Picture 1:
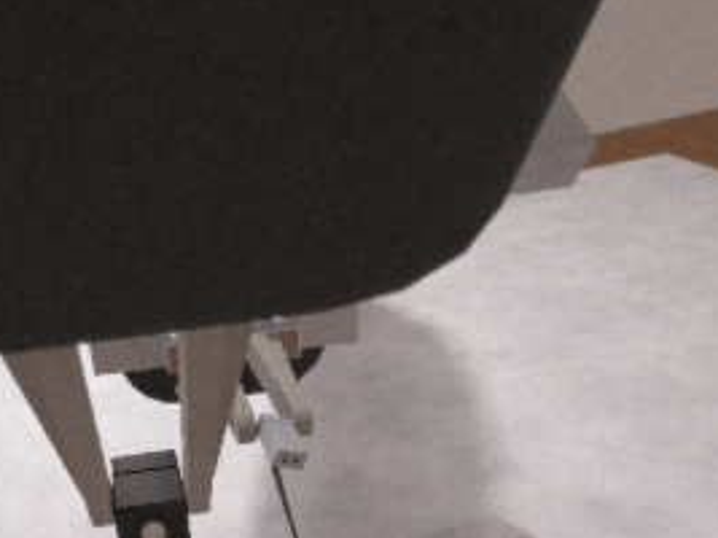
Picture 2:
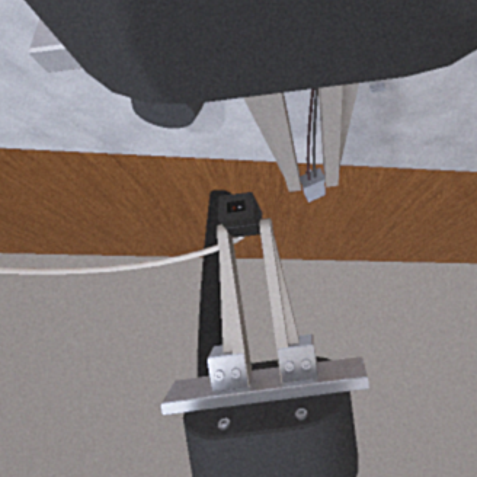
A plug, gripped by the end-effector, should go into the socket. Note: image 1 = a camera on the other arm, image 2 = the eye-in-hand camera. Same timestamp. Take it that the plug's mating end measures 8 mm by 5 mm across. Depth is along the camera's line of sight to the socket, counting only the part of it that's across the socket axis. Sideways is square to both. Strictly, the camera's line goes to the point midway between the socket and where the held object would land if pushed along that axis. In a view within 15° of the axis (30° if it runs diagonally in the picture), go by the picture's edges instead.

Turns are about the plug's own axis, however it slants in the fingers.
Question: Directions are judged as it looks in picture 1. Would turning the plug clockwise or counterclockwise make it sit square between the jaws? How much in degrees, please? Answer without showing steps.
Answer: counterclockwise, 18 degrees
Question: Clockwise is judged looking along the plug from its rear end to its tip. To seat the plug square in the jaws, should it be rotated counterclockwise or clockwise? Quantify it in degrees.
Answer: clockwise, 18 degrees
